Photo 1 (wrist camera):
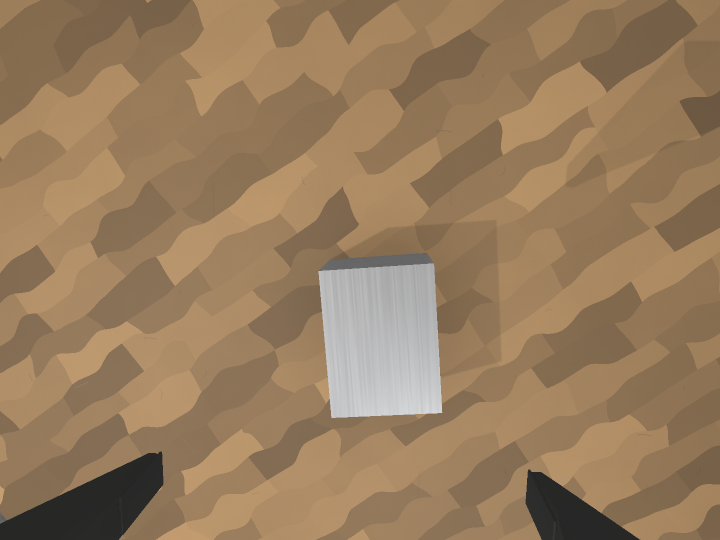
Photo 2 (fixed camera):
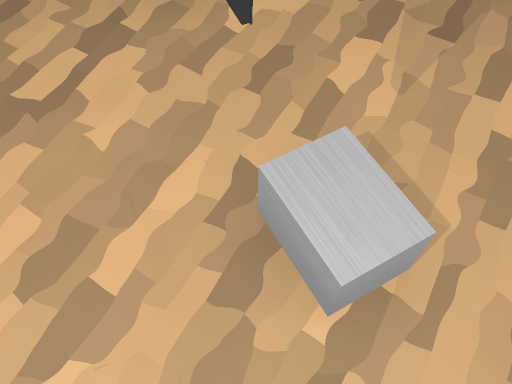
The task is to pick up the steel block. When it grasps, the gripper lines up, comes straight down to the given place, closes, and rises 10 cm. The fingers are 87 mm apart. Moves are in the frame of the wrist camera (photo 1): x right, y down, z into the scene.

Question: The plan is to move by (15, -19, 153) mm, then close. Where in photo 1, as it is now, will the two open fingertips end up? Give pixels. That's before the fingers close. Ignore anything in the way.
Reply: (300, 321) and (458, 327)

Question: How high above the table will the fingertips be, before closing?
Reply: 14 mm

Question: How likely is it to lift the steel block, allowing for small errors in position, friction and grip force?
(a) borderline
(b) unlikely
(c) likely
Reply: c
